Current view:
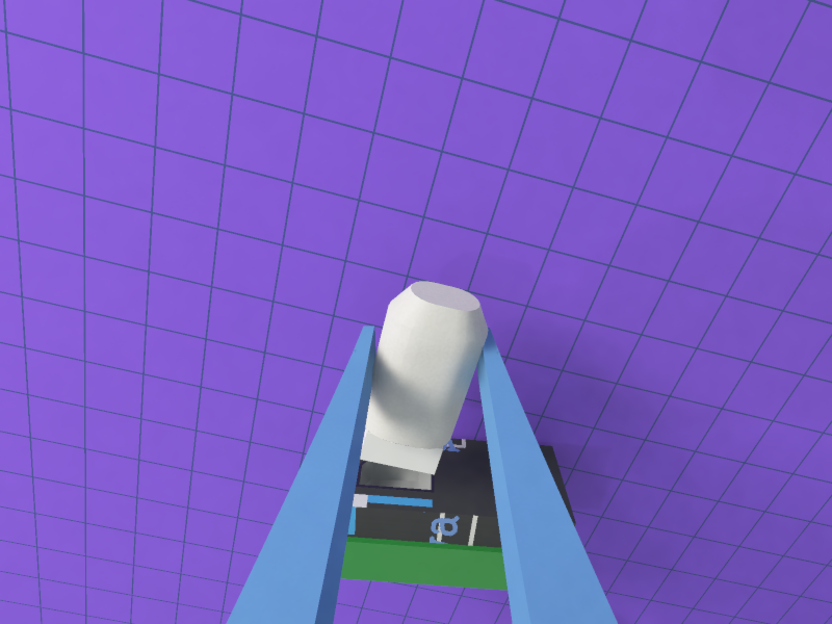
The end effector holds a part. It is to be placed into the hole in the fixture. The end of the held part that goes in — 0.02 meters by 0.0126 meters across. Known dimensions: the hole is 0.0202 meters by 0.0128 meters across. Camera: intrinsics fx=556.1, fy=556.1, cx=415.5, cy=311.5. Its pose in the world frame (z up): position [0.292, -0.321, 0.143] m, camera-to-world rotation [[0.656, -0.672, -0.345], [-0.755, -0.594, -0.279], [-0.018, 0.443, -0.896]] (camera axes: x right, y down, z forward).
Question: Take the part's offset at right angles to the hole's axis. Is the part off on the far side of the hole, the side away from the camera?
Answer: No

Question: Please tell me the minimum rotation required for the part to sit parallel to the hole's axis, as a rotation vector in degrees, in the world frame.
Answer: [0, 1, 9]

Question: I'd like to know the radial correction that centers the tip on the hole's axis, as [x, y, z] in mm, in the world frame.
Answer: [0.0, 0.0, -6.5]

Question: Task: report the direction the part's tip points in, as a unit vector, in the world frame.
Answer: [-0.89, -0.45, -0.01]

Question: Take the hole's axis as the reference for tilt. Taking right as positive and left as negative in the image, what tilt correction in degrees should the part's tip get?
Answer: 9.4°

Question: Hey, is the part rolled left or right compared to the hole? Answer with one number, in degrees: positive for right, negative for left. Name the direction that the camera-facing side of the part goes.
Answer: -0.3

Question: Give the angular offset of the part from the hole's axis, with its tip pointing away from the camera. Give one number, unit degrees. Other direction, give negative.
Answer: 0.6

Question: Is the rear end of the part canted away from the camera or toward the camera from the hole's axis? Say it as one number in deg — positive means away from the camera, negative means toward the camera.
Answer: -0.6

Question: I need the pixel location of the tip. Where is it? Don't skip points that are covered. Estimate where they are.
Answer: (398,451)

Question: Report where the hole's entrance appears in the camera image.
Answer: (396,471)

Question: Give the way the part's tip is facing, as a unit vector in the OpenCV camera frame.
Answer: [-0.24, 0.86, 0.44]

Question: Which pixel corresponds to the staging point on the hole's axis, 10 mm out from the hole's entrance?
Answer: (398,444)

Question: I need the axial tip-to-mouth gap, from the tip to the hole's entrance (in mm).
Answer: 13 mm

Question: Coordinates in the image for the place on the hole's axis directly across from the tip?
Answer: (399,435)

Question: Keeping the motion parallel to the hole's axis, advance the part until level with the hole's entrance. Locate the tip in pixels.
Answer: (395,487)

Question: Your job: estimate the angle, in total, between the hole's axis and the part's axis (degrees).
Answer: 9.4°
